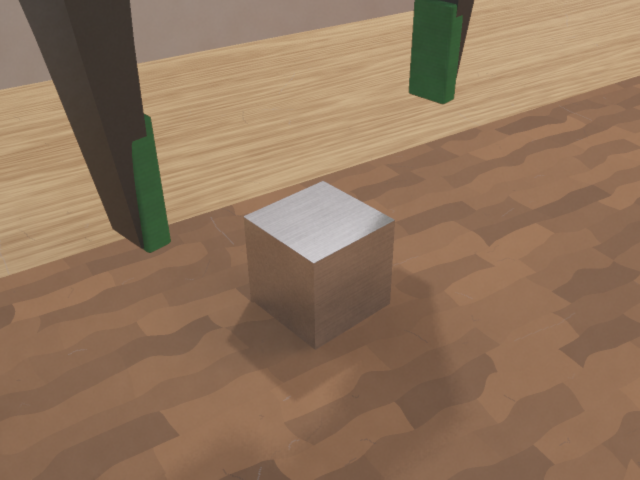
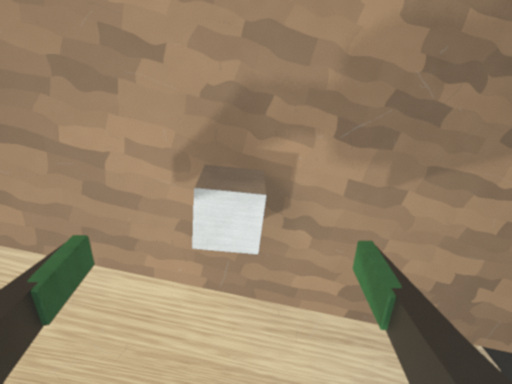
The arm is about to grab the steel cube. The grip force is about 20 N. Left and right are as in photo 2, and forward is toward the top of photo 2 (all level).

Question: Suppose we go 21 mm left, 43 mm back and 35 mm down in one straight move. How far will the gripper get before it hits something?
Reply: All the way
